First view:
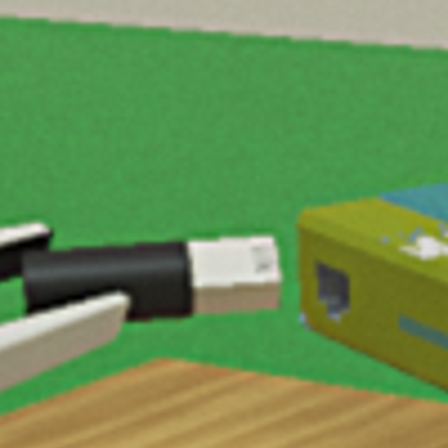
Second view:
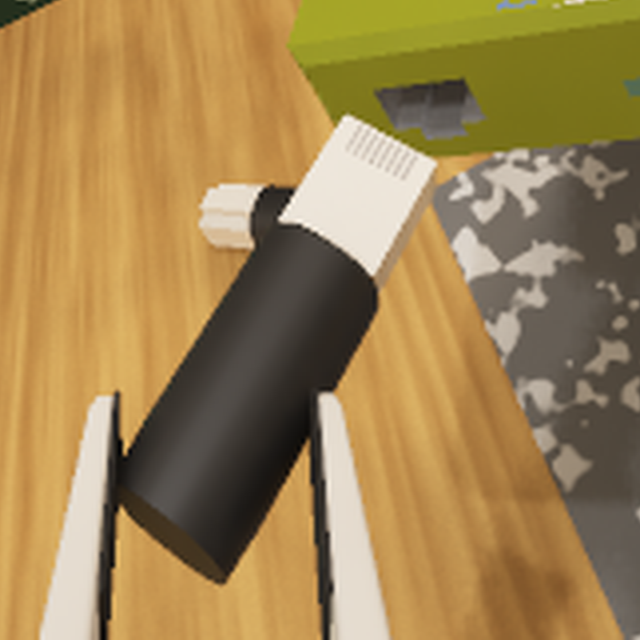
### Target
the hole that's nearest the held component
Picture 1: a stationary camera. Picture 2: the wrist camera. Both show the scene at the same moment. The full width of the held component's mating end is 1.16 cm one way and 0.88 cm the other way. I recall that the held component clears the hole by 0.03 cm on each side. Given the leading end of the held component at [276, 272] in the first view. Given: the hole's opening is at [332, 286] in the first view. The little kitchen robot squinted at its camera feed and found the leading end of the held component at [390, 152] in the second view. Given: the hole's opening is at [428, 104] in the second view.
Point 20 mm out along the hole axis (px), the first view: [229, 304]
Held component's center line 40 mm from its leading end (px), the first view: [48, 288]
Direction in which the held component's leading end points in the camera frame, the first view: [1.00, -0.07, -0.04]
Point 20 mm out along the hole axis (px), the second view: [401, 250]
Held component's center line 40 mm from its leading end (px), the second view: [191, 489]
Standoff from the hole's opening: 10.1 mm
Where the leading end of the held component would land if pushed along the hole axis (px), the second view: [405, 84]
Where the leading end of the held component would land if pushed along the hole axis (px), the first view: [328, 263]
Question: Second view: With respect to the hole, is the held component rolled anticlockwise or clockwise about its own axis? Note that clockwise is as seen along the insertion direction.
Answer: Clockwise
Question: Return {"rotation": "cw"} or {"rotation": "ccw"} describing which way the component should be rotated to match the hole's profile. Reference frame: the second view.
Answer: {"rotation": "ccw"}
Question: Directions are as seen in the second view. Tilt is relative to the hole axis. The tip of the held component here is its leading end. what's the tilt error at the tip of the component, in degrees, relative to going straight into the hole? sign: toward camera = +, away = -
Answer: +9.8°
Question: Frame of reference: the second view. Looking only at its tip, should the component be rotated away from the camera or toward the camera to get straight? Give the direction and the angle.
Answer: Away from the camera, 9.8°
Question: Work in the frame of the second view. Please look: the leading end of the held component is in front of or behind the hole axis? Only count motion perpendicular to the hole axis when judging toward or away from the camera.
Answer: In front
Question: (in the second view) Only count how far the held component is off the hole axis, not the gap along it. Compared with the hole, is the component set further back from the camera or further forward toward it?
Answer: Further forward
